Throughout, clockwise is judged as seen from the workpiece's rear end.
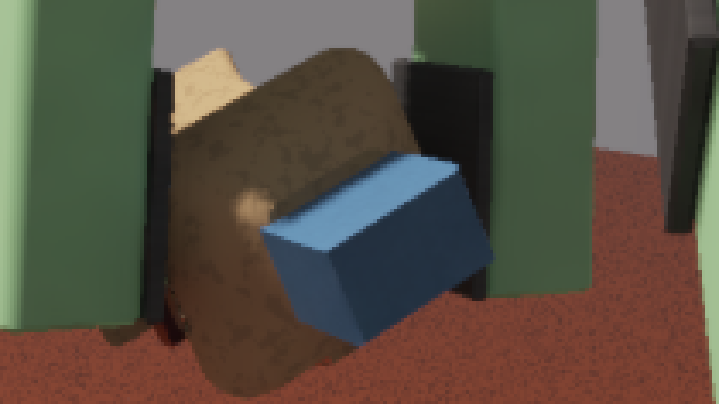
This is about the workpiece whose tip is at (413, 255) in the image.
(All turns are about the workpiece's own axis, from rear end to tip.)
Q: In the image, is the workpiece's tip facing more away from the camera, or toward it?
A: toward
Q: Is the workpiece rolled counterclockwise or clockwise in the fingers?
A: clockwise
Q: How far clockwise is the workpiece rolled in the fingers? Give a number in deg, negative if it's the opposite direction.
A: +27
